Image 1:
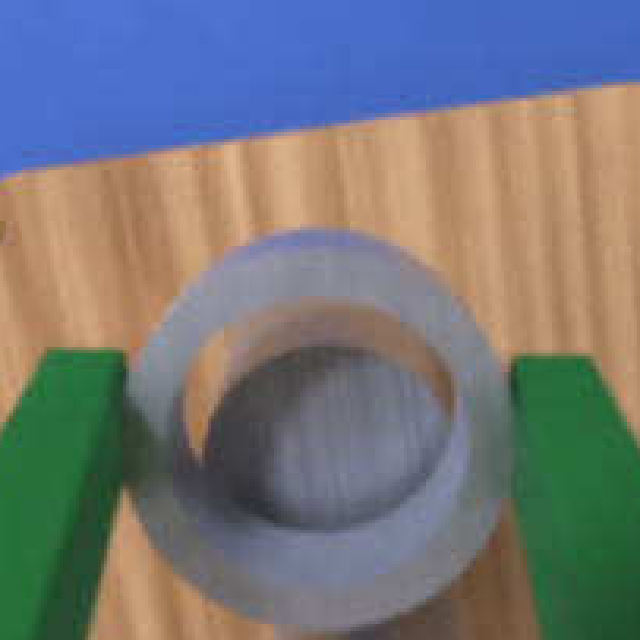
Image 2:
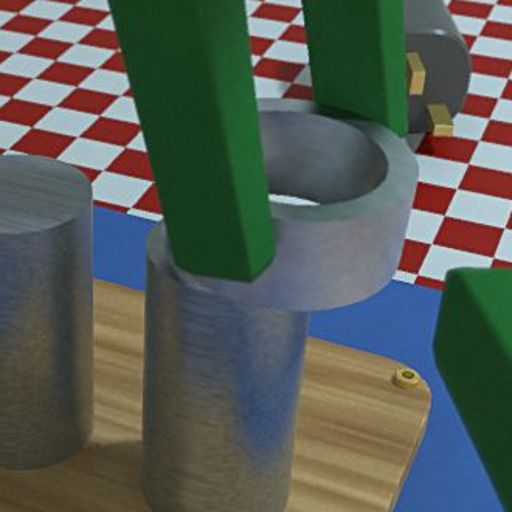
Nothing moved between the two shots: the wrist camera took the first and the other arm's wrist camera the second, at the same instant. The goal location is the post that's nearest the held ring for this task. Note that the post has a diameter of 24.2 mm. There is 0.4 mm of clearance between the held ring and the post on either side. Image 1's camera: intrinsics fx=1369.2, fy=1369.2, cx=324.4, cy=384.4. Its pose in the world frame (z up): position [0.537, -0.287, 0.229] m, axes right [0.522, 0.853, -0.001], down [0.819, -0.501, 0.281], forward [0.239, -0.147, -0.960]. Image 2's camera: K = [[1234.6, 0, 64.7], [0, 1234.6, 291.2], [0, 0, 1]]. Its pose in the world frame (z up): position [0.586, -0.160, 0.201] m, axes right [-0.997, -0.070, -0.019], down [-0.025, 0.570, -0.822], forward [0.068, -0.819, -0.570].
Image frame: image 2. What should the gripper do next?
Swing the held ring's tail end 3° to the left, pivoting on its leading end. Shift the held ring 7 mm to the left and 2 mm further from the camera. Then slide it straight on.
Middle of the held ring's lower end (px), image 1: (319, 404)
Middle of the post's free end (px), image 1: (328, 467)
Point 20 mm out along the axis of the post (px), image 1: (328, 550)
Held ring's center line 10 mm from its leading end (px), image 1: (317, 433)
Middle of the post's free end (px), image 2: (230, 245)
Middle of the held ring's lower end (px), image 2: (279, 241)
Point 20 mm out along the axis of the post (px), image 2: (239, 119)
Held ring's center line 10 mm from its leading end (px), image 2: (289, 179)
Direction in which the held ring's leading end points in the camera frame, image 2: [-0.03, 0.81, 0.59]
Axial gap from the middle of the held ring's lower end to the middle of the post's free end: 3 mm
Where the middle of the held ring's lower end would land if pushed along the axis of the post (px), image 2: (278, 257)
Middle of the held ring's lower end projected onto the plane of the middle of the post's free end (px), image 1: (319, 396)
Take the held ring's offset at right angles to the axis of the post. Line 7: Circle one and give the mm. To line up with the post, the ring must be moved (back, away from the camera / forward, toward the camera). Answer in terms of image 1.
Back, away from the camera, 7 mm
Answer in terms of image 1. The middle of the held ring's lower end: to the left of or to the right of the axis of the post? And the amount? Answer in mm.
Left, 1 mm
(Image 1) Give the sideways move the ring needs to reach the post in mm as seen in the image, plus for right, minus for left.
+1 mm
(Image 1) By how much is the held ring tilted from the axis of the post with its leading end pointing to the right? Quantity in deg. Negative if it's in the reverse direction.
0
